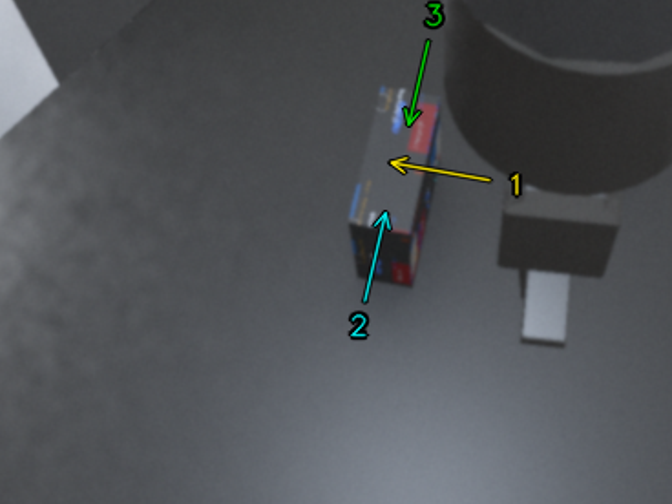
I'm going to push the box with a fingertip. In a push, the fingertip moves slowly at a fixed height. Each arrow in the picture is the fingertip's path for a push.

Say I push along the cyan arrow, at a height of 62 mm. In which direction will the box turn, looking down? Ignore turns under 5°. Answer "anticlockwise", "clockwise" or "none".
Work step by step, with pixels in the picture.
The push goes from [364, 301] to [385, 213].
In the picture, it goes mostly up.
The center of mass is at [397, 190]. Projected to the push's height, it's at [395, 167].
The push's line passes through the center of mass.
Pushing up, through the center of mass, slides it with almost no turn.
Answer: none
